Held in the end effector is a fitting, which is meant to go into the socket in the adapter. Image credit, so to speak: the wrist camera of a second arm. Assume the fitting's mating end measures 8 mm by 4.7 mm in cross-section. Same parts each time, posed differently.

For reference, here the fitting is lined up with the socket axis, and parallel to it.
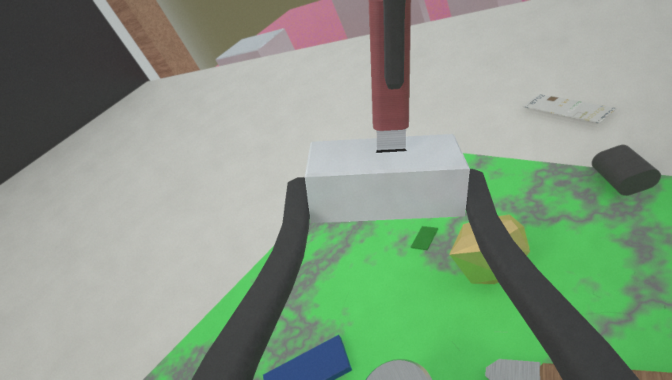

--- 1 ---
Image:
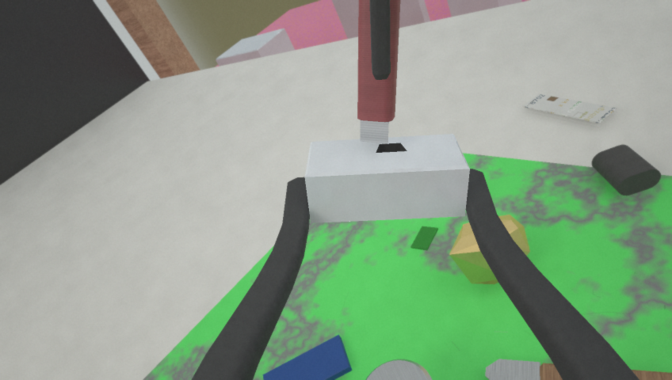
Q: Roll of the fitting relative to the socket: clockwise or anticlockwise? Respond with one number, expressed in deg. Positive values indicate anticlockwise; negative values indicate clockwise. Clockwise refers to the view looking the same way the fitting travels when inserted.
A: -15

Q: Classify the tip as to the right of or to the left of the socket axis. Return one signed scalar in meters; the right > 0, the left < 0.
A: -0.0042

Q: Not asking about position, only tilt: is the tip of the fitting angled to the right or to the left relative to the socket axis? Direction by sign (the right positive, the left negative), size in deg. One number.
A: -3
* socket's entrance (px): (390, 147)
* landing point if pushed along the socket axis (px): (375, 148)

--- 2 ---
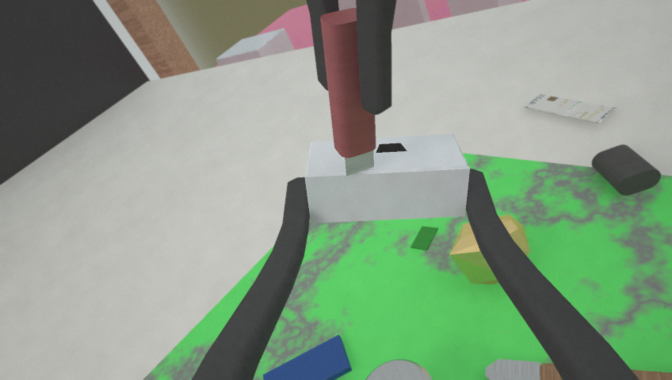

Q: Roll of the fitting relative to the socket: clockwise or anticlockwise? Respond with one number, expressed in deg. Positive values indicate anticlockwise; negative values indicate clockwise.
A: 24

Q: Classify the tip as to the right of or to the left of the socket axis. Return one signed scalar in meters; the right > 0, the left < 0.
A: -0.0095

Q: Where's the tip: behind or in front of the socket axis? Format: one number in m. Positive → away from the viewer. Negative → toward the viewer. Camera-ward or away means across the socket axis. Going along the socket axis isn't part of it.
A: -0.0117
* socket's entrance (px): (390, 147)
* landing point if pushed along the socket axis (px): (356, 169)

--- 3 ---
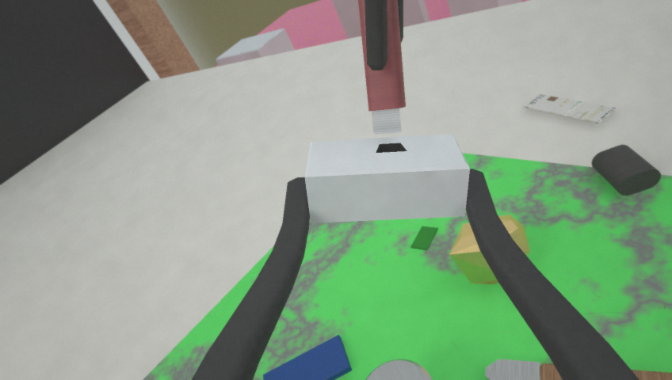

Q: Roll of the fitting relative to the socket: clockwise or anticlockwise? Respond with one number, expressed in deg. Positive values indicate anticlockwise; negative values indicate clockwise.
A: -17

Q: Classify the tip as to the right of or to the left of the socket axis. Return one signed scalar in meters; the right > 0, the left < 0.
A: -0.0003

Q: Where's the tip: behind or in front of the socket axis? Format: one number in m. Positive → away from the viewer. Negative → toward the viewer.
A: 0.0018

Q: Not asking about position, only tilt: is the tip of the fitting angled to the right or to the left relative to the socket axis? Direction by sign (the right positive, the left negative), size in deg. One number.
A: 4
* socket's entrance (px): (390, 147)
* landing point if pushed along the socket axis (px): (389, 144)

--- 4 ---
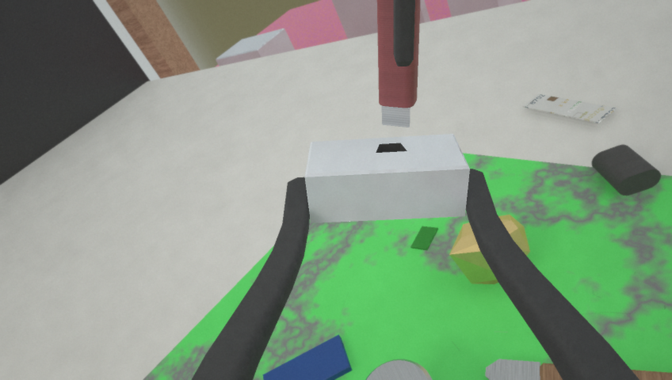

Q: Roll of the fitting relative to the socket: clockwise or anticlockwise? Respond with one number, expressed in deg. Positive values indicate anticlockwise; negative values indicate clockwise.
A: -19

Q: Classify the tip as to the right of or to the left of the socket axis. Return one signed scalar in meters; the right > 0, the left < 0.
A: 0.0020

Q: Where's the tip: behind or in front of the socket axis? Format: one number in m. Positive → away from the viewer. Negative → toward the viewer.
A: 0.0037

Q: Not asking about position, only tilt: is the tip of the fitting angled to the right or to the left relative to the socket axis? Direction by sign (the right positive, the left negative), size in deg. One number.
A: 0
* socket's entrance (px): (390, 147)
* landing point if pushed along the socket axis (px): (397, 141)

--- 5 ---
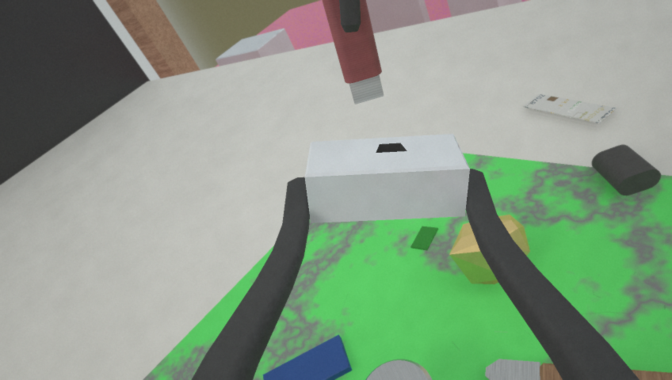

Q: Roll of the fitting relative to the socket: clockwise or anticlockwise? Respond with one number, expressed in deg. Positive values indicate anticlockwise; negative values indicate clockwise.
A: 5

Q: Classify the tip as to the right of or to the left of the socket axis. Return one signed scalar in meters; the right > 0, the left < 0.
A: -0.0059

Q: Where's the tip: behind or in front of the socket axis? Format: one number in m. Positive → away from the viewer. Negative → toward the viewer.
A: -0.0005

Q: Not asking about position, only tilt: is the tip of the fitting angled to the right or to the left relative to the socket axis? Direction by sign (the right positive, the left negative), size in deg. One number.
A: 11
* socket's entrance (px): (390, 147)
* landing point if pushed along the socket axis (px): (370, 149)
